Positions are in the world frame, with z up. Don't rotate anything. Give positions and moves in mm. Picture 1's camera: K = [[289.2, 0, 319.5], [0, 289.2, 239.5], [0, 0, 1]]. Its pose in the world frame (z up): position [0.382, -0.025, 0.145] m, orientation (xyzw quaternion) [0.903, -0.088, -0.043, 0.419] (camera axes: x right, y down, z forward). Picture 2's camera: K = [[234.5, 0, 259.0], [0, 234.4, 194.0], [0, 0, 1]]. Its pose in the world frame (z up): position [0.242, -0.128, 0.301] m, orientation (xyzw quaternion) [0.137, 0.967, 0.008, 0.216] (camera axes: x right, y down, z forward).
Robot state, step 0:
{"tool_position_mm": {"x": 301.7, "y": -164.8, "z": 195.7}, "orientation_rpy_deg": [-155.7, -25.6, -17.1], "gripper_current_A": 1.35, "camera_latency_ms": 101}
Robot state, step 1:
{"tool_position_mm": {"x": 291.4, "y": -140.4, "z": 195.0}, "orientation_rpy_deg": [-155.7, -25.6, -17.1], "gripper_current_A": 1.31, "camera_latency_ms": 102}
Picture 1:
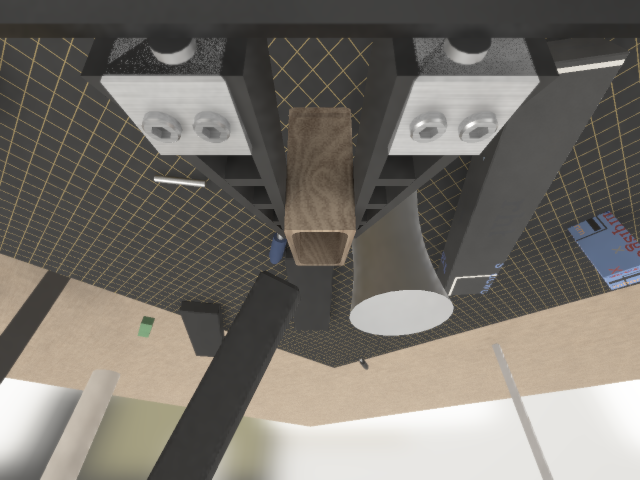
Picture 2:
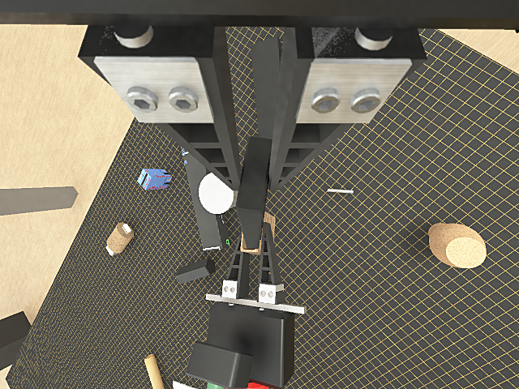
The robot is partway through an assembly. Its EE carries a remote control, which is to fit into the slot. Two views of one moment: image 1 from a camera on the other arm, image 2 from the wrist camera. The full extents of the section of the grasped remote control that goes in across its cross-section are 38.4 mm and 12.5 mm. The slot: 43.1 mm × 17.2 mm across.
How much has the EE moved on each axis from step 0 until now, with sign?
{"x": -10.3, "y": 24.4, "z": -0.7}
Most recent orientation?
[-155.7, -25.6, -17.1]
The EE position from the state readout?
{"x": 291.4, "y": -140.4, "z": 195.0}
